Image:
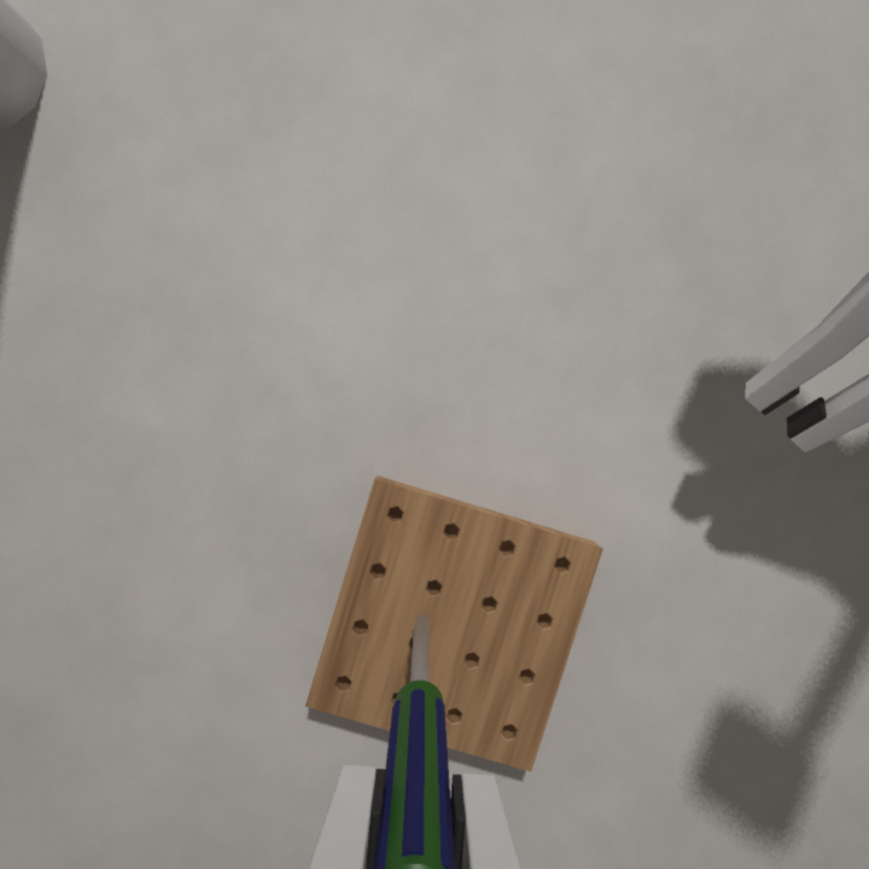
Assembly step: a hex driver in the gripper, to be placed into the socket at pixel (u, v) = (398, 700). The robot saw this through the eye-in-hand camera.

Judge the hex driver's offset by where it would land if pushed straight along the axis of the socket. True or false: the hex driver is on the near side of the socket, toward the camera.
True

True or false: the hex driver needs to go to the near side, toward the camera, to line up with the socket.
False

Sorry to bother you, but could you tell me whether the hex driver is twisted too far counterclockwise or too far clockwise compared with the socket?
Counterclockwise

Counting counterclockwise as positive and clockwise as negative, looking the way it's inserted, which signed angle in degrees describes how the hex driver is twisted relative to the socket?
12°

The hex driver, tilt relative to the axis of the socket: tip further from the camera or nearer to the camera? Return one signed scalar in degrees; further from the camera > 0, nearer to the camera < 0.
1

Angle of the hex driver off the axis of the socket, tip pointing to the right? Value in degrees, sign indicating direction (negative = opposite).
0
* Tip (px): (421, 620)
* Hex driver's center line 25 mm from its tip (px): (420, 645)
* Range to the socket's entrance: 27.2 cm
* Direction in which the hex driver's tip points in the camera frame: [-0.01, -0.03, 1.00]
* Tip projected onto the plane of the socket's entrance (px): (421, 612)
